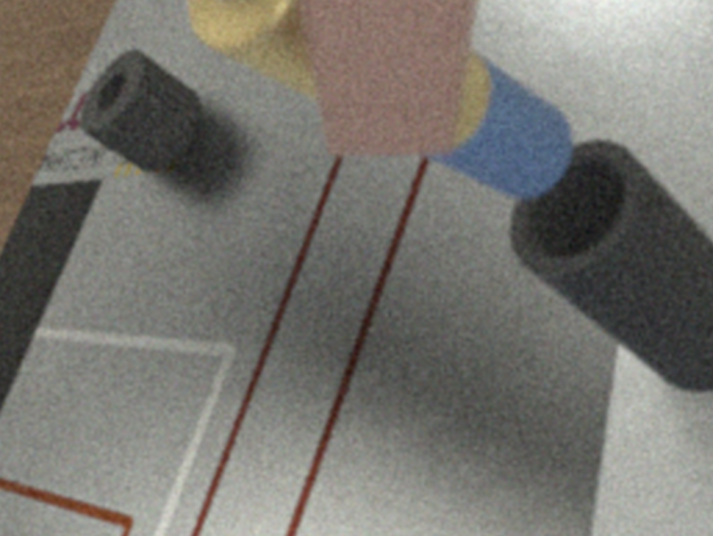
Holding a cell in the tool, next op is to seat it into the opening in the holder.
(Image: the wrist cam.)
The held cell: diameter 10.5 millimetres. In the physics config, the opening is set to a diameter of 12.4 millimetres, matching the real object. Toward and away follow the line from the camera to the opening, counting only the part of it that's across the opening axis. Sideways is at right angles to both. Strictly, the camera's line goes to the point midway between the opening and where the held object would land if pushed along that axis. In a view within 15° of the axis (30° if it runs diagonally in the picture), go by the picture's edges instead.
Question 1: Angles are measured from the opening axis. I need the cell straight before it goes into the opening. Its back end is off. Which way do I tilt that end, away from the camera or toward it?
Away from the camera.

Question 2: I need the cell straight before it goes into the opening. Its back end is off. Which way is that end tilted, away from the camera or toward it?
Toward the camera.

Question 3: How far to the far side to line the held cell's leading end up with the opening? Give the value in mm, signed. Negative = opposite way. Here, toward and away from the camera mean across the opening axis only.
0.4

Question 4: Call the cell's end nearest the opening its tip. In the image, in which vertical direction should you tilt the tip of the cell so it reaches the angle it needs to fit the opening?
Down

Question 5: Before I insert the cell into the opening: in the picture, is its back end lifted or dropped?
Dropped
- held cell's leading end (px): (528, 150)
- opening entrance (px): (573, 206)
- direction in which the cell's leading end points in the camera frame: [0.55, 0.13, 0.82]
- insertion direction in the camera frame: [0.61, 0.40, 0.68]
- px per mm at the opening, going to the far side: 6.3

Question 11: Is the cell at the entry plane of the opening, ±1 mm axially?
no
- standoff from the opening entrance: 10.7 mm
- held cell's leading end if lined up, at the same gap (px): (520, 156)
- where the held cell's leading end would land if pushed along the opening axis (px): (581, 201)
